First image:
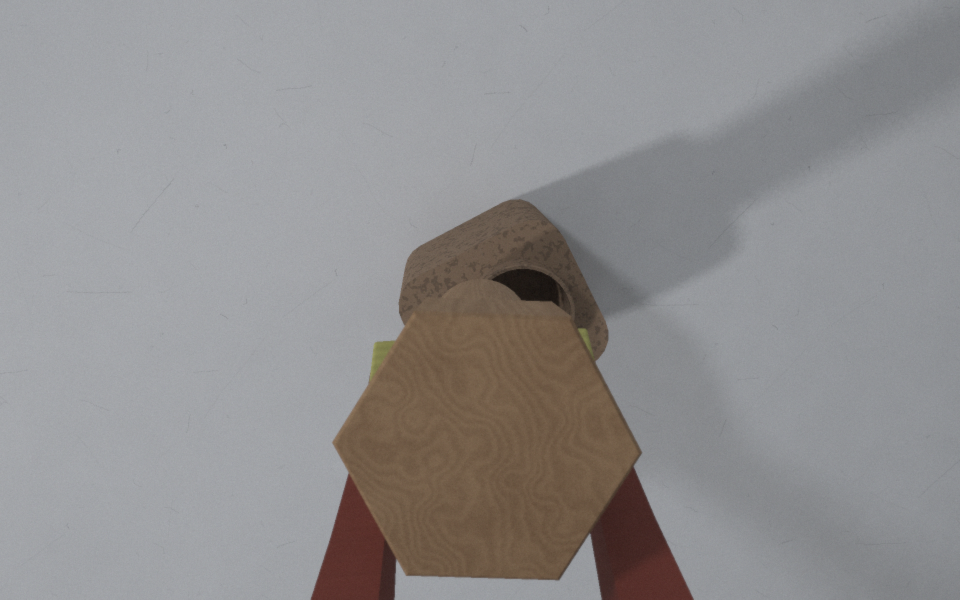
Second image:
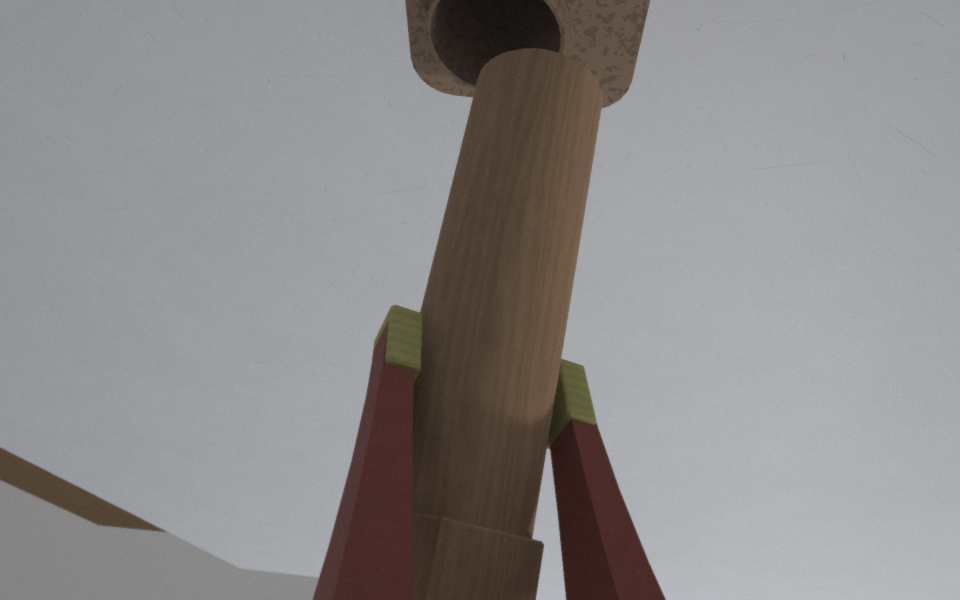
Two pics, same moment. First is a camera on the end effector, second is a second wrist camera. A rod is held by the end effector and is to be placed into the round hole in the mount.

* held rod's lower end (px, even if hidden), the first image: (480,328)
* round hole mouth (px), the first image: (521,317)
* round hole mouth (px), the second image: (495,38)
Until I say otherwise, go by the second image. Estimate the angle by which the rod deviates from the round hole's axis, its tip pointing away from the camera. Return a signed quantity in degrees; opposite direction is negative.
-11
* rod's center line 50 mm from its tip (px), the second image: (503,269)
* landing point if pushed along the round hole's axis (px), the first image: (478,319)
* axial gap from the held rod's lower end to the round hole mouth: 0.89 cm
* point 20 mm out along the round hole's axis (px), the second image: (482,92)
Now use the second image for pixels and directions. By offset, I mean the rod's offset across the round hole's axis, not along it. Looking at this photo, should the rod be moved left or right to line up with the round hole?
It should be moved left.
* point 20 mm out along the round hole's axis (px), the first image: (529,337)
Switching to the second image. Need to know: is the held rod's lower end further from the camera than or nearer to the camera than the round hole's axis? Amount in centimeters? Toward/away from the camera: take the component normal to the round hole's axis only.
further, 0.45 cm
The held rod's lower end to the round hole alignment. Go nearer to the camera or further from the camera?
nearer
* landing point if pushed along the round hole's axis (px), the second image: (544,64)
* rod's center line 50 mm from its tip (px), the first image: (481,353)
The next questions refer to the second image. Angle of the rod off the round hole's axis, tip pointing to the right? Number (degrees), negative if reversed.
1
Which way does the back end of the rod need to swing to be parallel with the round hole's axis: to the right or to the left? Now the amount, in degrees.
right, 1 deg
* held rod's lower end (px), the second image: (540,87)
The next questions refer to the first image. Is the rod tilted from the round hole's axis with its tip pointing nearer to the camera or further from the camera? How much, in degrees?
further, 11 deg
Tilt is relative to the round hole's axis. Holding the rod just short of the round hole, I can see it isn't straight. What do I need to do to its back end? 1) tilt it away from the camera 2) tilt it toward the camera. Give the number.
1
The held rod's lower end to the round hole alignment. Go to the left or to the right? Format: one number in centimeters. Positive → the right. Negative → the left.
1.37
